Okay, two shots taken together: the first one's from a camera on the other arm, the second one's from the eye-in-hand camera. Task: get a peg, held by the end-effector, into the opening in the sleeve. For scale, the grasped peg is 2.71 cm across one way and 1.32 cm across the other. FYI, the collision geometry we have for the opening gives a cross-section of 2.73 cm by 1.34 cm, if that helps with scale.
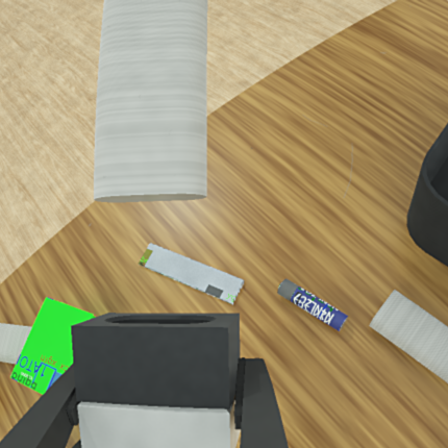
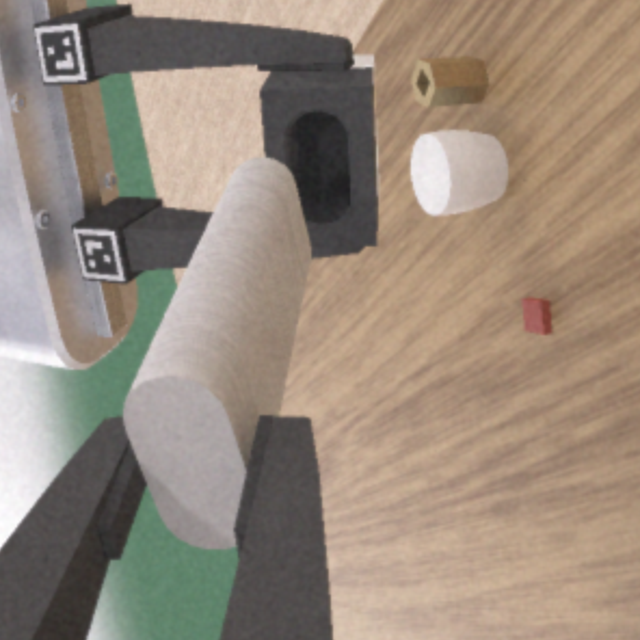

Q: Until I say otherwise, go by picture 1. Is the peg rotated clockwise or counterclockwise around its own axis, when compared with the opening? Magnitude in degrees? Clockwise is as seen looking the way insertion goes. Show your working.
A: Across its leading end, its midline runs from [95, 200] to [206, 196]
Matched to the opening, that would run from [98, 201] to [205, 195]
So it's rolled about 9° counterclockwise
Final answer: Counterclockwise, 9°

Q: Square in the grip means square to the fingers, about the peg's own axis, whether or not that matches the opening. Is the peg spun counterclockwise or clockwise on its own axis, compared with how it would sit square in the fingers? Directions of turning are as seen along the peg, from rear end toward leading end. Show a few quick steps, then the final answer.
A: Across its leading end, its midline runs from [95, 200] to [206, 196]
Square in the fingers, that would run from [98, 201] to [205, 195]
So it's rolled about 9° counterclockwise
Final answer: Counterclockwise

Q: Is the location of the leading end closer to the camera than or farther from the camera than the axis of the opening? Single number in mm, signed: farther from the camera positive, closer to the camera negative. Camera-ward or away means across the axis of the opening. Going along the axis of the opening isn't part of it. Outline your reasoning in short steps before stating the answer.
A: Picture 1: leading end at [149, 198], opening at [159, 319]
Picture 2: leading end at [271, 221], opening at [319, 170]
Let g be the gap along the axis, d the offset away from picture 1's camera, and s the offset to the right in picture 1
s ≈ -1.9 mm
In picture 1 it looks 28.6 mm out along the axis: 0.99 g + 0.14 d = 28.6
In picture 2 it looks -7.0 mm across the axis (right is positive): 0.84 d + 0.54 s = -7.0
Solving: g = 29.9 mm, d = -7.1 mm
Final answer: -7.1

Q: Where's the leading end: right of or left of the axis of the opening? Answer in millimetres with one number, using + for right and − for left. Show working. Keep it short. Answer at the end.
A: Leading end at [149, 198], opening at [159, 319]
Gap along the axis ≈ 29.9 mm
Pushed straight in, it lands at [152, 323]
Its miss has a component of 7.6 px left
Scale that way ≈ 4.02 px/mm
Offset = 7.6 / 4.02 = 1.9 mm
Final answer: -1.9
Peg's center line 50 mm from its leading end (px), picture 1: [154, 12]
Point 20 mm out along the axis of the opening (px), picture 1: [157, 240]
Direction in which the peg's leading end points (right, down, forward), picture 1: [0.01, 0.99, 0.12]
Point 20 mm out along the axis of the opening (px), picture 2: [312, 201]
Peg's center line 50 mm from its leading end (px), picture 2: [231, 344]
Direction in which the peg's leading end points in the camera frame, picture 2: [0.02, -0.45, 0.89]
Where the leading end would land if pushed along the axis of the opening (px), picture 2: [287, 172]
